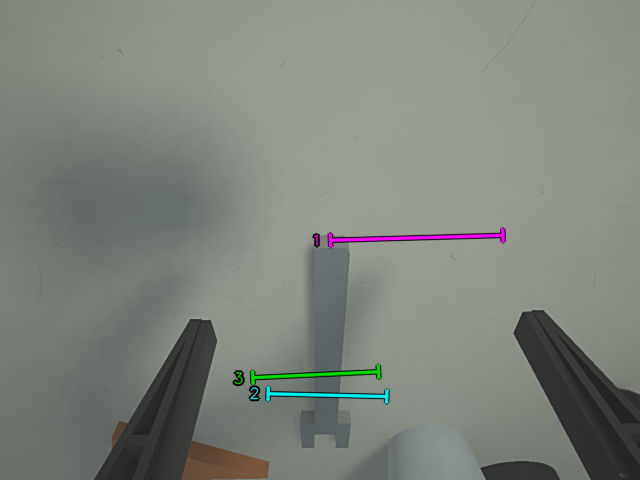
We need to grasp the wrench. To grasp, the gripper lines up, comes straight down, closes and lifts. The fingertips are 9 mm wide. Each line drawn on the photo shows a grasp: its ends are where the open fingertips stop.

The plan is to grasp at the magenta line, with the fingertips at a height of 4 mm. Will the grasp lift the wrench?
No.
